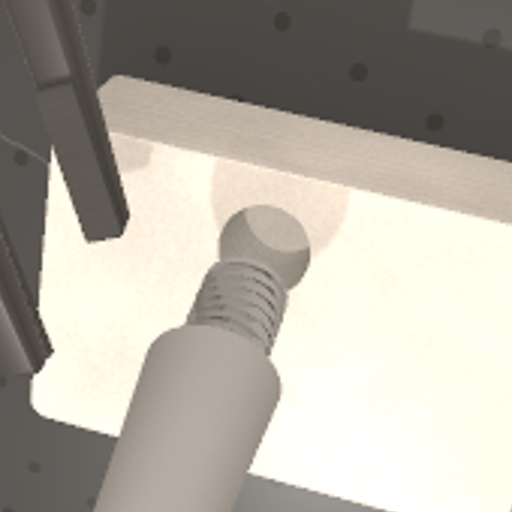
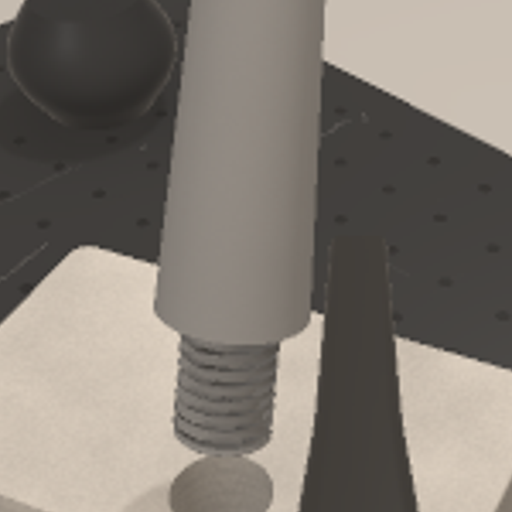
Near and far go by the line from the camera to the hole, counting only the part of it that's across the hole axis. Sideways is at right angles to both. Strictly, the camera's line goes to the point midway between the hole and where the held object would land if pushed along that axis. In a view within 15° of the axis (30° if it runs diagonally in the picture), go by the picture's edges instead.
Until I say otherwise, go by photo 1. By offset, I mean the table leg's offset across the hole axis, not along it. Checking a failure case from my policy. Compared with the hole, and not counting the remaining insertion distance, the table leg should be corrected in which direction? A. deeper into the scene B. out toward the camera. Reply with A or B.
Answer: B
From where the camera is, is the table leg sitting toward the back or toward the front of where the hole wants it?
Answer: back
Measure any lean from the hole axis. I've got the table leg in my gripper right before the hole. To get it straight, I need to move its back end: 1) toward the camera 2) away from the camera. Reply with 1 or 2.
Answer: 1
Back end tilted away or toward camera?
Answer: away
